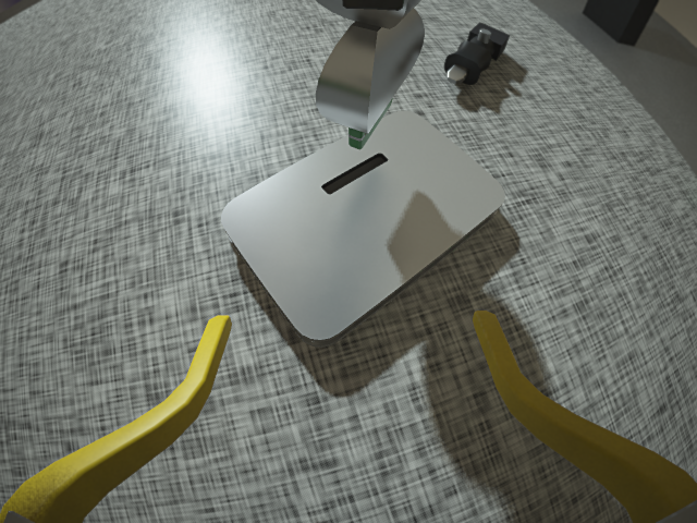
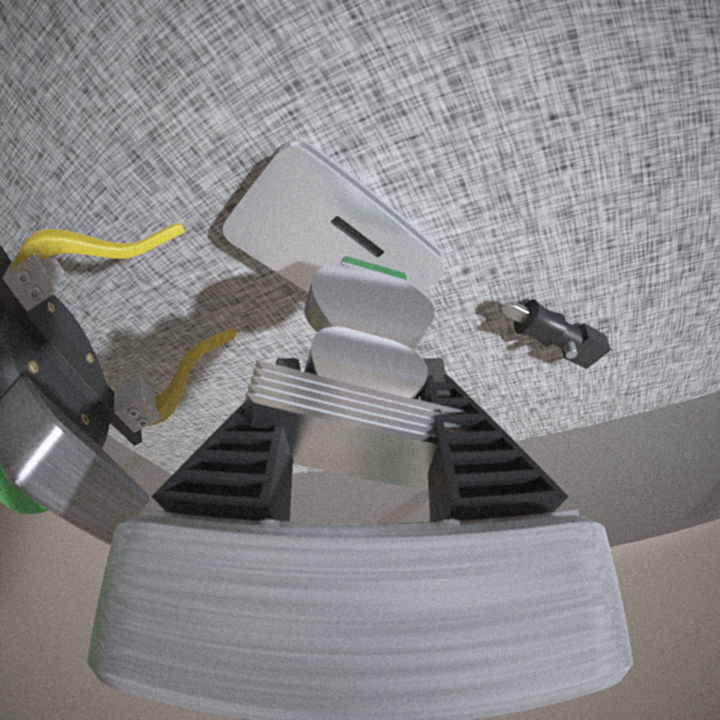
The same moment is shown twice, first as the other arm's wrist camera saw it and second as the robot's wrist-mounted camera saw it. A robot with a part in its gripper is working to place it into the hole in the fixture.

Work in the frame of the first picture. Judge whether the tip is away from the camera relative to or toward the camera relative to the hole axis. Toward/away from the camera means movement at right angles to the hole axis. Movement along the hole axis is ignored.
away
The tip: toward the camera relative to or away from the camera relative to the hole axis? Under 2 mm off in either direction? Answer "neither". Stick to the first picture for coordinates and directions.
away
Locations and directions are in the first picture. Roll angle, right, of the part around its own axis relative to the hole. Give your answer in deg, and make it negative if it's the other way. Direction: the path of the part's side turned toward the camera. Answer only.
+26
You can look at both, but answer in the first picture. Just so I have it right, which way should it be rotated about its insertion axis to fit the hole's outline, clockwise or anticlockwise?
Clockwise
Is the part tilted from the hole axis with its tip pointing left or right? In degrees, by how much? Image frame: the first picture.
1 deg right
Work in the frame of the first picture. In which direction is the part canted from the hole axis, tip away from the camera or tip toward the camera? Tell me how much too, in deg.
1 deg away
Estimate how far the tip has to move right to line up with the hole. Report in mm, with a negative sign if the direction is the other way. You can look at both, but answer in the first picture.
-3
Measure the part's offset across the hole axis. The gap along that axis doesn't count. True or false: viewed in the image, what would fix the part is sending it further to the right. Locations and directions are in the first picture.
False
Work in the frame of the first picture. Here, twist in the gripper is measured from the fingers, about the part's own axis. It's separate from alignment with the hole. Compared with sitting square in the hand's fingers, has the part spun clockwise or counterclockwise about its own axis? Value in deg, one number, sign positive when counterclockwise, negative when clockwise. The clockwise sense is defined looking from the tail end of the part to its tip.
-16
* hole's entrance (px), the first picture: (355, 172)
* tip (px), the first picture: (371, 123)
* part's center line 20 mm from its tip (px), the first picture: (375, 72)
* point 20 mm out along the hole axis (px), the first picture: (359, 129)
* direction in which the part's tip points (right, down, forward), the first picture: [-0.02, 0.43, 0.90]
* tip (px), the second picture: (374, 268)
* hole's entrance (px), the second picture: (358, 237)
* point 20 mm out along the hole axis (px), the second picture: (353, 267)
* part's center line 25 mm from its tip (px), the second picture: (368, 313)
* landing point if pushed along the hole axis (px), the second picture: (376, 243)
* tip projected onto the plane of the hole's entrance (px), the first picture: (367, 157)
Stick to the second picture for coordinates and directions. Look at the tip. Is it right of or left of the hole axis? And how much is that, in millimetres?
8 mm right
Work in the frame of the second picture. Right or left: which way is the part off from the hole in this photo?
It's off to the right.
